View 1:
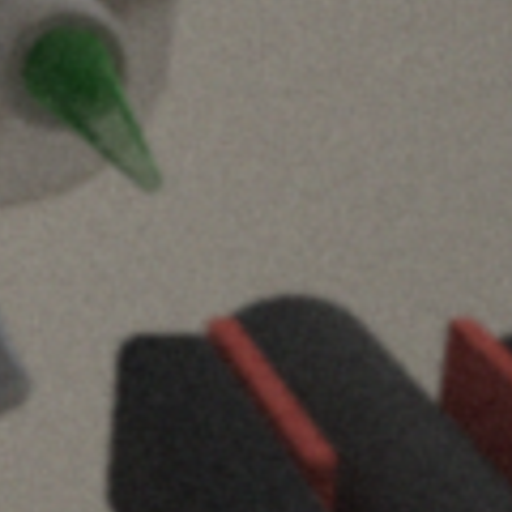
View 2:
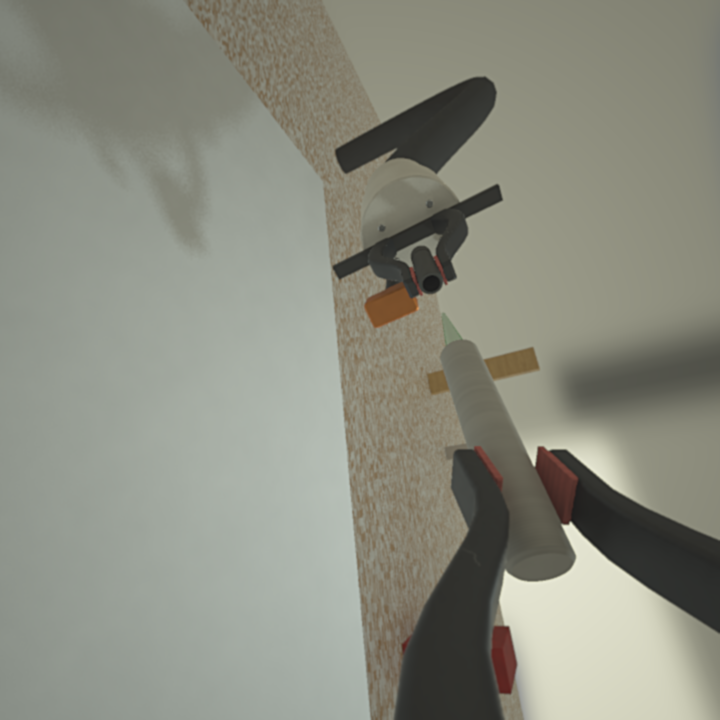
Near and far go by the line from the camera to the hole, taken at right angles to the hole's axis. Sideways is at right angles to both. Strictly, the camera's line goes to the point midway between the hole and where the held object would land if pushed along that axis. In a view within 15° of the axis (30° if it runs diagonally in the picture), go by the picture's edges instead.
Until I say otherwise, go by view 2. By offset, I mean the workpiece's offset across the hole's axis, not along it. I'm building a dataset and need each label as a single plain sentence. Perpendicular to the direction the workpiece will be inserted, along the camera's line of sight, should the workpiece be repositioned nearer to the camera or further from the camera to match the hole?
It should be repositioned nearer to the camera.
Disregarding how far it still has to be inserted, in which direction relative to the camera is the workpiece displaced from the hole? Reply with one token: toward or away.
away
